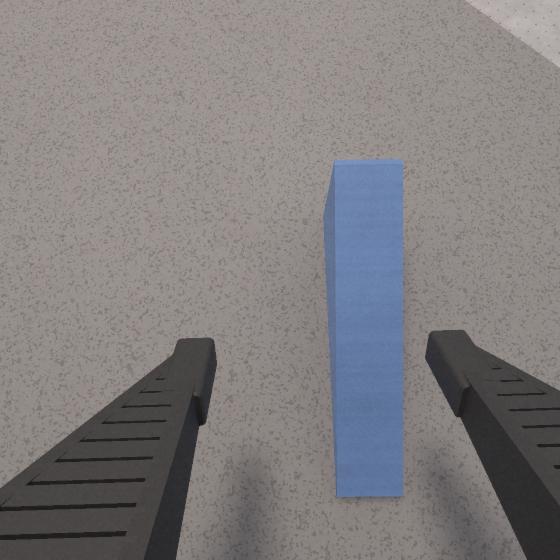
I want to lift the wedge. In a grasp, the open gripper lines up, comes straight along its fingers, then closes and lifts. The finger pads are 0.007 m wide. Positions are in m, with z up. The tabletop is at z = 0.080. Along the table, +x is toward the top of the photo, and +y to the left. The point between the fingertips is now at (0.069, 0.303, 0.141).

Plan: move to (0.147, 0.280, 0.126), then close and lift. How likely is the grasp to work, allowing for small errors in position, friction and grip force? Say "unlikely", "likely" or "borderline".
unlikely
